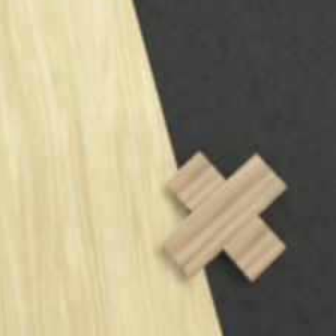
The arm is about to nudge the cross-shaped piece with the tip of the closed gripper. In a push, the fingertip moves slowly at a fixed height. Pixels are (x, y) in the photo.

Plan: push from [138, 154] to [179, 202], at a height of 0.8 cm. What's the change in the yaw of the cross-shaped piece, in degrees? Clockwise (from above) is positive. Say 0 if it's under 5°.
-6
